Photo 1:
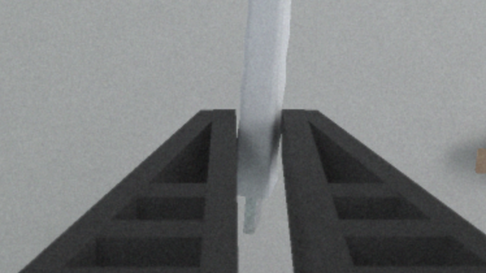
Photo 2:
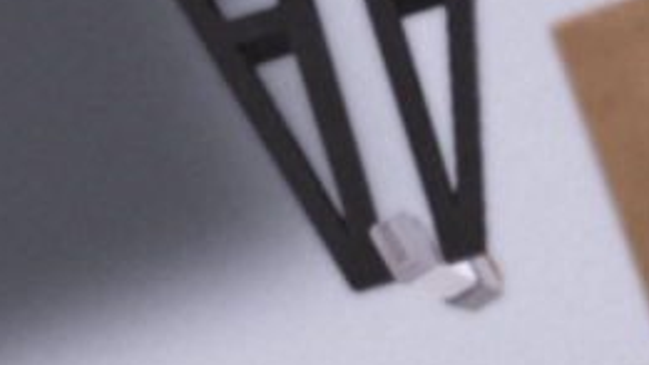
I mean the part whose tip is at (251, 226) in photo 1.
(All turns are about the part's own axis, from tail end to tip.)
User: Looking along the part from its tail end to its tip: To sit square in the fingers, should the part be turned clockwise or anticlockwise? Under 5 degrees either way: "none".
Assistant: Anticlockwise
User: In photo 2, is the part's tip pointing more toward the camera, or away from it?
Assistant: Toward
